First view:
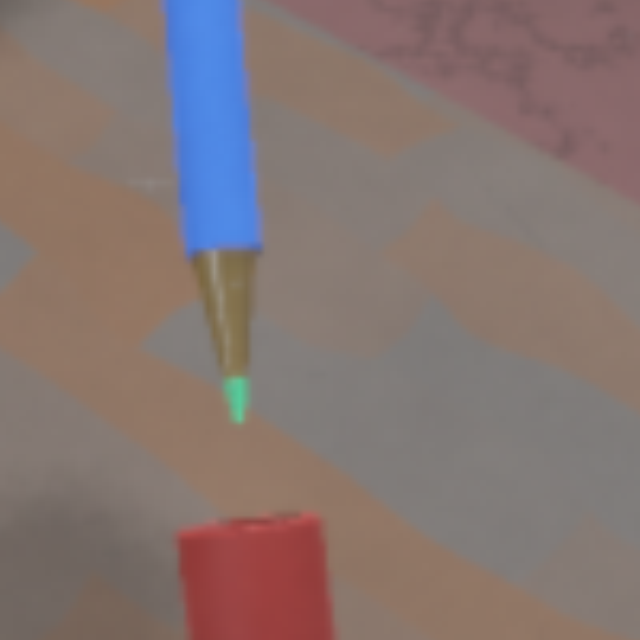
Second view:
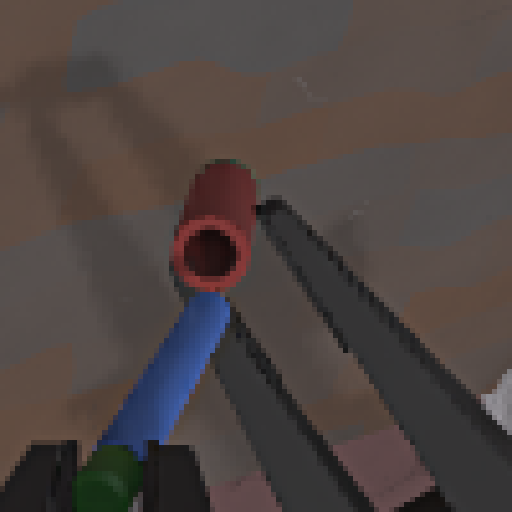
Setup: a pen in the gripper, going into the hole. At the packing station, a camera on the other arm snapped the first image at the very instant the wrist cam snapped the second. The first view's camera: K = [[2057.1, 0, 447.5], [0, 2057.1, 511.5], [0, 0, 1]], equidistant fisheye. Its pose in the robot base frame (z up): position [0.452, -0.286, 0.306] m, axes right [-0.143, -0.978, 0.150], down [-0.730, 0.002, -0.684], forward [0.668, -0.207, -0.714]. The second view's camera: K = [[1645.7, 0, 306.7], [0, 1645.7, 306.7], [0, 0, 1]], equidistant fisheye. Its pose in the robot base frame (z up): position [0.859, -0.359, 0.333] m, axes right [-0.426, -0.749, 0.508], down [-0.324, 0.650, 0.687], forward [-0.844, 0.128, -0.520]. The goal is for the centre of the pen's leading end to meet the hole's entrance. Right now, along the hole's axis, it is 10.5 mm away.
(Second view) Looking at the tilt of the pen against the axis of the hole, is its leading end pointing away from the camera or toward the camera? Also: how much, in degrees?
away, 5°
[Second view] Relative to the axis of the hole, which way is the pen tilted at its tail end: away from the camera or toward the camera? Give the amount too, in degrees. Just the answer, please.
toward, 5°
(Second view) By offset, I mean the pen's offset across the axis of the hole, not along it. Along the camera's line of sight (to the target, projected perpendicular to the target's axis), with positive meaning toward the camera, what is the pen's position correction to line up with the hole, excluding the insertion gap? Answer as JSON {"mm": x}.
{"mm": 3.0}
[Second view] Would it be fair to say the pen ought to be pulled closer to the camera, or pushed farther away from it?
pulled
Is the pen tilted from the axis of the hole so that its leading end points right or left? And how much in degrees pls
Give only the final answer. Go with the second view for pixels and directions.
right, 5°
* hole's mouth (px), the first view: (248, 522)
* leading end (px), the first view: (239, 423)
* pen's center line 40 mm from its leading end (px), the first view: (205, 49)
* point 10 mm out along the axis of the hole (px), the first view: (238, 427)
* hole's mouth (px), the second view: (210, 254)
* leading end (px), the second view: (221, 290)
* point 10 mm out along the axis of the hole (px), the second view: (206, 270)
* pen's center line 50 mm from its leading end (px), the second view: (180, 359)
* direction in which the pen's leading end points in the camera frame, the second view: [0.08, -0.23, 0.97]
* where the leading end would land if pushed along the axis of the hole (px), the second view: (225, 272)
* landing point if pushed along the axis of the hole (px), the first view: (251, 525)
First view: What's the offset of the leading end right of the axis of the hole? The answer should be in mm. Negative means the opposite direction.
0.2
